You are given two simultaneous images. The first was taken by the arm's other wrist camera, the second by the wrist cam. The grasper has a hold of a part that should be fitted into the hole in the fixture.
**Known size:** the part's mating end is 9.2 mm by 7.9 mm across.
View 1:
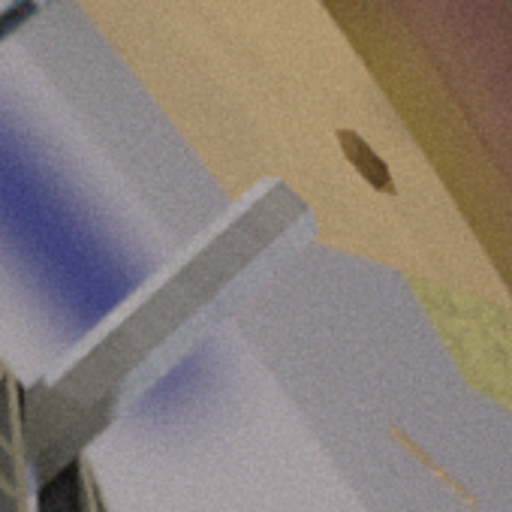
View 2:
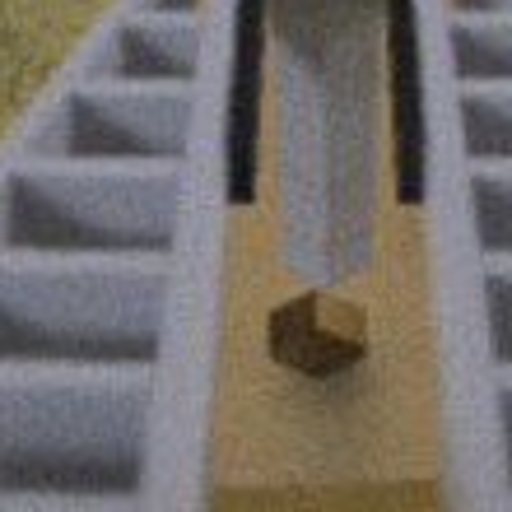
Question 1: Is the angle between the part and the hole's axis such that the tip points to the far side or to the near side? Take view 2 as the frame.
far side

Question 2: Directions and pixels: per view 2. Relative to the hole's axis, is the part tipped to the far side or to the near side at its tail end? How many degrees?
7 degrees to the near side

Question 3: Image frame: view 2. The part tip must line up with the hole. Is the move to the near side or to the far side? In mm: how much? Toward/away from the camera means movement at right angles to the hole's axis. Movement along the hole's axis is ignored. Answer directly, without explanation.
2.7 mm to the near side
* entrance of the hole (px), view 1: (365, 161)
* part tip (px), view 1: (290, 204)
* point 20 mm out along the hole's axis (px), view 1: (235, 271)
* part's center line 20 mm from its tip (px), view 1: (164, 319)
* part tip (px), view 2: (325, 244)
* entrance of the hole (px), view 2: (317, 333)
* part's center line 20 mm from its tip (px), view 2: (325, 109)
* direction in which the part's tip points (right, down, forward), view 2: [0.00, 0.67, 0.74]
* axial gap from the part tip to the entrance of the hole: 9.6 mm
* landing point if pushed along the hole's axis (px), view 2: (326, 310)
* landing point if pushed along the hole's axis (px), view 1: (351, 154)

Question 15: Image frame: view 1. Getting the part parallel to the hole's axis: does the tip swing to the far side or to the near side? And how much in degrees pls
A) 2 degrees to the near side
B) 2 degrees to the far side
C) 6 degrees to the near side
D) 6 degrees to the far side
C

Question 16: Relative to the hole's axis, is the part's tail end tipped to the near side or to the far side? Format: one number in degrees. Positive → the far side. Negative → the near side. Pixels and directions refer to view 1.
-6
